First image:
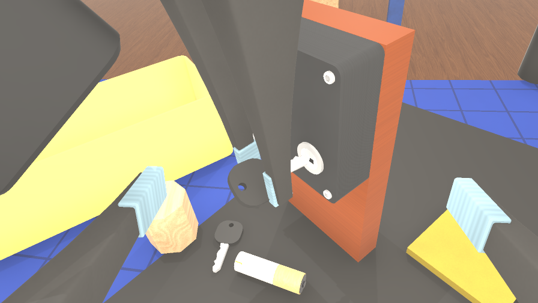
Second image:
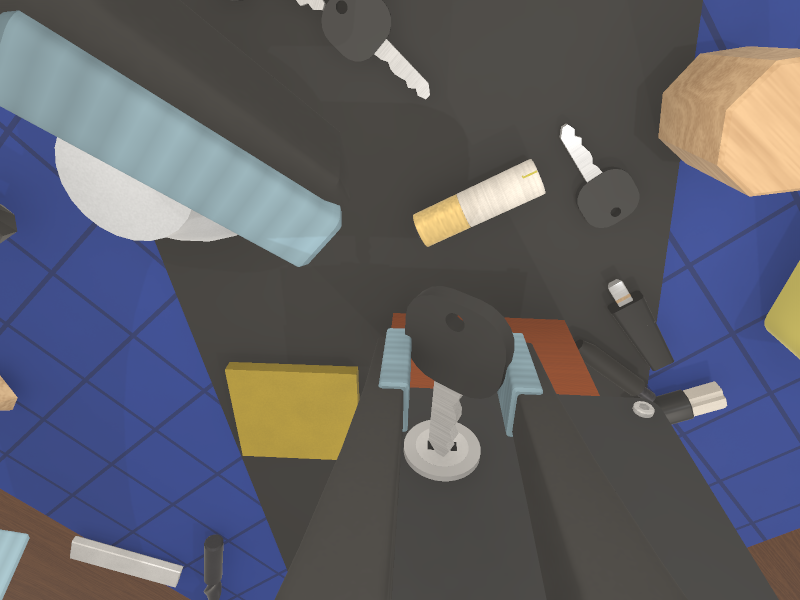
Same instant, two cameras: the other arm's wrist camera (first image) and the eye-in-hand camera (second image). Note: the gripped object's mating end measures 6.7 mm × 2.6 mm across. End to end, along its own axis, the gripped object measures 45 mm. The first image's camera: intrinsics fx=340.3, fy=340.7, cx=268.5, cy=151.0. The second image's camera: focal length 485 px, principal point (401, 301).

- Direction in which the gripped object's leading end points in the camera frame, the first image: [0.80, -0.35, 0.48]
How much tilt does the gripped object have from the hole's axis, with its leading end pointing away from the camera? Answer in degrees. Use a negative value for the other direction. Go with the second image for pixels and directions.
8
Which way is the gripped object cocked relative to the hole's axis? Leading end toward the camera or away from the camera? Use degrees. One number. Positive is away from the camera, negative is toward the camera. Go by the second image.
8
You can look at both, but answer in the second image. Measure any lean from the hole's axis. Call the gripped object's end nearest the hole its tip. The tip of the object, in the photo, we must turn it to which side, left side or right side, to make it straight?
right
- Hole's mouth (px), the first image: (308, 159)
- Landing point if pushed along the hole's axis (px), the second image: (442, 452)
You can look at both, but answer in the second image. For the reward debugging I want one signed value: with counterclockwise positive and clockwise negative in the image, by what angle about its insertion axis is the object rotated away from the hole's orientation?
-32°
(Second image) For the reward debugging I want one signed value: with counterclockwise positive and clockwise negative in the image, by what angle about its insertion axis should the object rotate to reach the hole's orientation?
32°
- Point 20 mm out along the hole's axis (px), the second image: (447, 379)
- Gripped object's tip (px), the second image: (442, 451)
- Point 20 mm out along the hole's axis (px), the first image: (279, 178)
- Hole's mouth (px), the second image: (442, 445)
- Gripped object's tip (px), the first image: (308, 156)
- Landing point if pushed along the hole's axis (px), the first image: (308, 156)
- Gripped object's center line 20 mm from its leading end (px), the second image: (450, 393)
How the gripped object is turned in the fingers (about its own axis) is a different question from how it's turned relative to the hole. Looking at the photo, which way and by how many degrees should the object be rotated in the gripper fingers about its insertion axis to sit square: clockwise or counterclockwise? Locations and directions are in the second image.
counterclockwise, 32°
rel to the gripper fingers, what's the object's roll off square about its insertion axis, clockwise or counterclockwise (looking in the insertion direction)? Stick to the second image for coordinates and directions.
clockwise
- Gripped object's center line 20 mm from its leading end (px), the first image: (277, 171)
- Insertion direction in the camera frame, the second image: [-0.02, 0.87, 0.49]
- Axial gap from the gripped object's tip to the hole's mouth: 0.4 mm
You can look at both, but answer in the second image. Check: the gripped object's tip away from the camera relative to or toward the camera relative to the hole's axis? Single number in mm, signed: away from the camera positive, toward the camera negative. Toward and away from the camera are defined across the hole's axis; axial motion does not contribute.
-2.0
